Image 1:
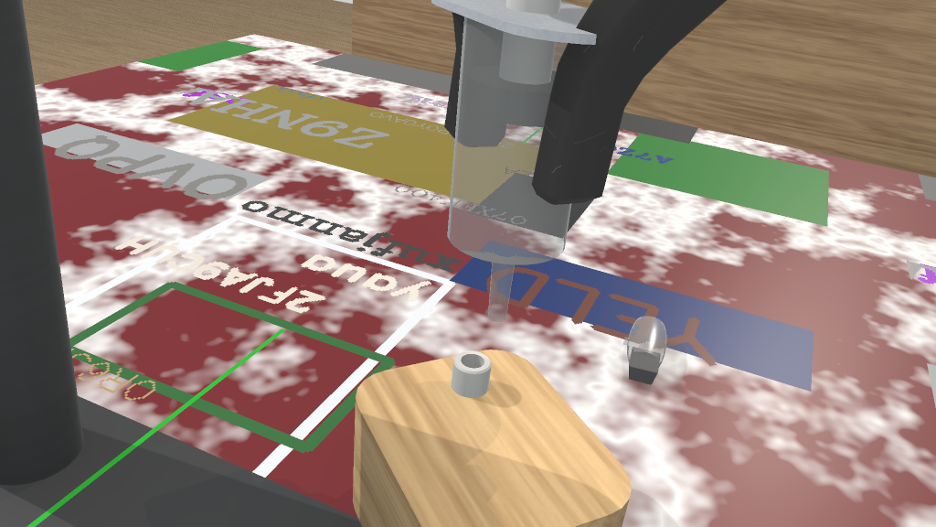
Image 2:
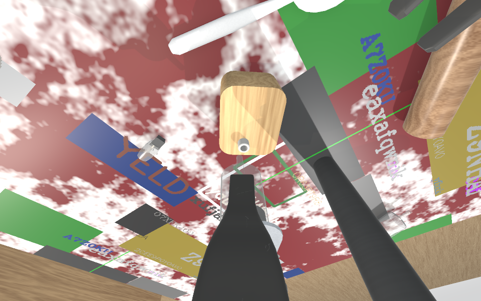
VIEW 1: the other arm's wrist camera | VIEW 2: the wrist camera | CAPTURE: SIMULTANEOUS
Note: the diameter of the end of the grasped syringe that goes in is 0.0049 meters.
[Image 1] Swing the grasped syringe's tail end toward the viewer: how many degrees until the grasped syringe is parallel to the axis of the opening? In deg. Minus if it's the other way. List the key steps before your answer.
If it were straight, the grasped syringe would be seen about 58° from end-on
It's seen about 60° from end-on
Its tail end leans 60 - 58 = 2° away from the viewer, so its tip points toward the viewer
=> 2
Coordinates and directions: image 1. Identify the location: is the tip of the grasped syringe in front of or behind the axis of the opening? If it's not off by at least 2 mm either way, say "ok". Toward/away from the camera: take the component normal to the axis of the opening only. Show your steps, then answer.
Image 1: tip at (497, 317), opening at (472, 360)
Image 2: tip at (239, 157), opening at (243, 148)
Let g be the gap along the axis, d the offset away from image 1's camera, and s the offset to the right in image 1
s ≈ 4.0 mm
In image 1 it looks 9.8 mm out along the axis: 0.81 g + 0.58 d - 0.01 s = 9.8
In image 2 it looks -3.7 mm across the axis (right is positive): -0.67 d - 0.74 s = -3.7
Solving: g = 11.4 mm, d = 1.1 mm
=> ok
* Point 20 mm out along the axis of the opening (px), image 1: (482, 282)
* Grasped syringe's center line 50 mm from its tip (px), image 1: (524, 82)
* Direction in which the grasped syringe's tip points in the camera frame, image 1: [-0.08, 0.90, 0.44]
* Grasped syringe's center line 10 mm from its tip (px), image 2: (240, 167)
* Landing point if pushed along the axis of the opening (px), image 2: (238, 146)
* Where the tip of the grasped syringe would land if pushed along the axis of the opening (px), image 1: (491, 360)
